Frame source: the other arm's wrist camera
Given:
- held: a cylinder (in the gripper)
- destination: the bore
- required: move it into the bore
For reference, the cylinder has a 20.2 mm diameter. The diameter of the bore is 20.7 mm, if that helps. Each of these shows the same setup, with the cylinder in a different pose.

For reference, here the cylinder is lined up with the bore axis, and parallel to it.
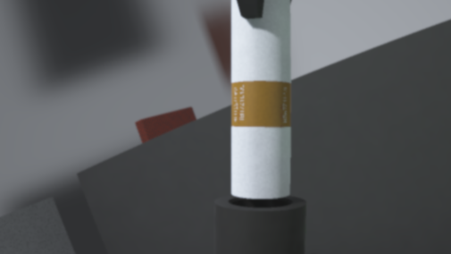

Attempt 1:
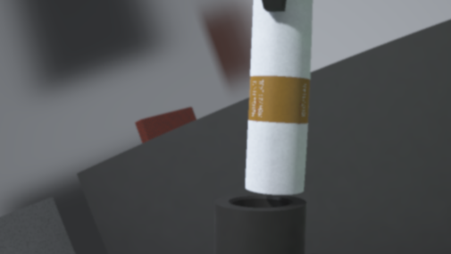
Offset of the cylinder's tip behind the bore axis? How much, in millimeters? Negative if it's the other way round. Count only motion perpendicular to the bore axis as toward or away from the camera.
-0.2
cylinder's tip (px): (274, 188)
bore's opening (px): (260, 201)

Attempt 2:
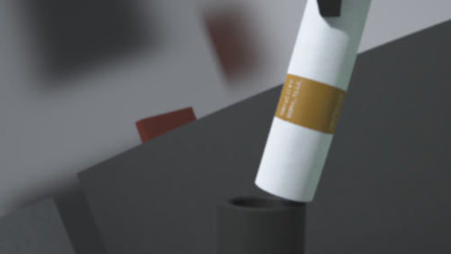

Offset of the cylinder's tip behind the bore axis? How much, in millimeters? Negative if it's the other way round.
-2.9
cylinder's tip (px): (284, 190)
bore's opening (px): (260, 201)

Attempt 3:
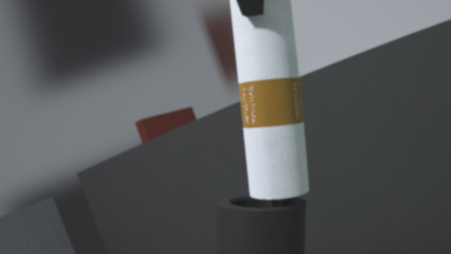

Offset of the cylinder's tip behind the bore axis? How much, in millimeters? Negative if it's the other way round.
-1.9
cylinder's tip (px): (279, 192)
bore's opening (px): (260, 201)

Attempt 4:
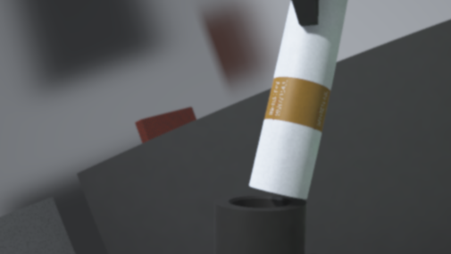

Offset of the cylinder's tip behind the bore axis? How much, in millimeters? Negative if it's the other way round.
-1.8
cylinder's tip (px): (278, 192)
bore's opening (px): (260, 201)

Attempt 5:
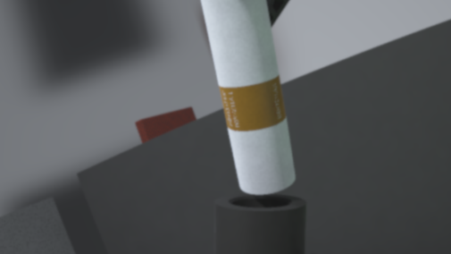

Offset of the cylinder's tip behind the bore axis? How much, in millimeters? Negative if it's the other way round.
6.5
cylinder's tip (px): (267, 180)
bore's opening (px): (260, 201)

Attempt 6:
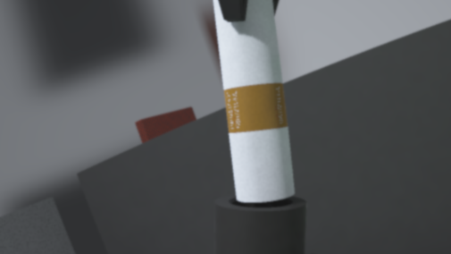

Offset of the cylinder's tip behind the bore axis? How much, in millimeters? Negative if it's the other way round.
0.6
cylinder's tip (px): (265, 195)
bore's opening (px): (260, 201)

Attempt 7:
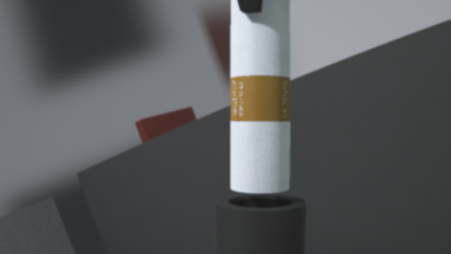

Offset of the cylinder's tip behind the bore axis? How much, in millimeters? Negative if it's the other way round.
0.1
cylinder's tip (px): (260, 188)
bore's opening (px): (260, 201)
